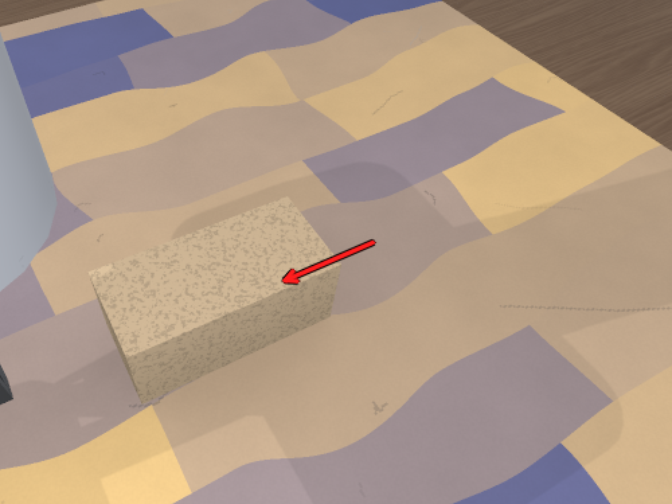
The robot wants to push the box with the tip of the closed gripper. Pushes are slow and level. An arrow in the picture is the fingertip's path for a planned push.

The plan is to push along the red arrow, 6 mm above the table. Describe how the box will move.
It slides along with almost no turn.
